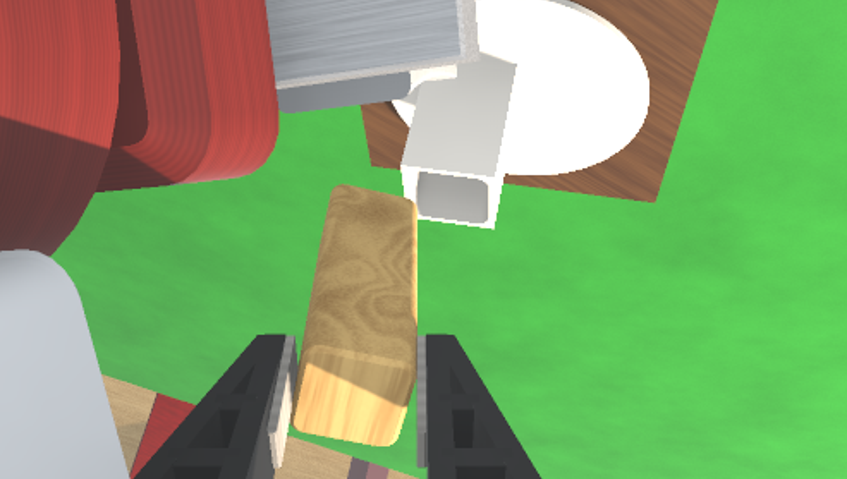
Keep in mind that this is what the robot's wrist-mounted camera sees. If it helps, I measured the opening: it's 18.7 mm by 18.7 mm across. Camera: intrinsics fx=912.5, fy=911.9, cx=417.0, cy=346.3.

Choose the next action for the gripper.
Swing the held block's tail end 6 degrees to the left and 32 degrees further from the camera, pivoting on its tip. Turn it 15 degrees anticlockwise, as seen from its tail end. Shift the held block 16 mm to the right and 17 mm further from the camera. Then slide it straight in.

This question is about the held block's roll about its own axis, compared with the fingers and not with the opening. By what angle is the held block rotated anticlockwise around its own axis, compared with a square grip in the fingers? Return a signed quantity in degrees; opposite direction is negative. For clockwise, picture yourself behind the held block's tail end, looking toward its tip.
-14
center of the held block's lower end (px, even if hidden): x=367, y=227
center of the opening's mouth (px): x=448, y=198
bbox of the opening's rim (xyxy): [406, 169, 489, 225]
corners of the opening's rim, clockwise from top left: x=406, y=169, x=489, y=180, x=488, y=225, x=412, y=214
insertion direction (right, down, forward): [0.20, -0.90, 0.40]
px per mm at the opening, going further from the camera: 2.4
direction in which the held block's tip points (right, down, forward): [0.00, -0.58, 0.81]

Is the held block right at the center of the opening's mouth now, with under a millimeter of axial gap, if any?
no
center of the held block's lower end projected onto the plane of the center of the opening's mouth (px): x=390, y=138
